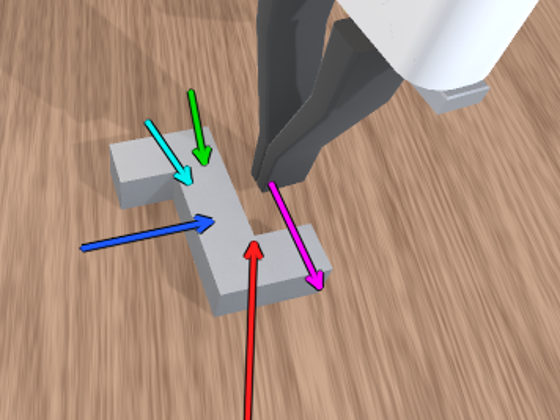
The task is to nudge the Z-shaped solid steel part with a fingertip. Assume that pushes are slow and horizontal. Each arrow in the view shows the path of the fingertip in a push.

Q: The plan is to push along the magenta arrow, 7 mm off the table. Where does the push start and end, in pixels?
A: From (271, 184) to (319, 287)

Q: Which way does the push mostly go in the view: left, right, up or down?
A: down

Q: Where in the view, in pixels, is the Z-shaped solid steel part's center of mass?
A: (210, 216)

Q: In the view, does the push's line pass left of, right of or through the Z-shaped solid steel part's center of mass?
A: Right of it

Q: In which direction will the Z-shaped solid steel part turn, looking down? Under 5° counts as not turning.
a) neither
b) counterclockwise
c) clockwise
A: c
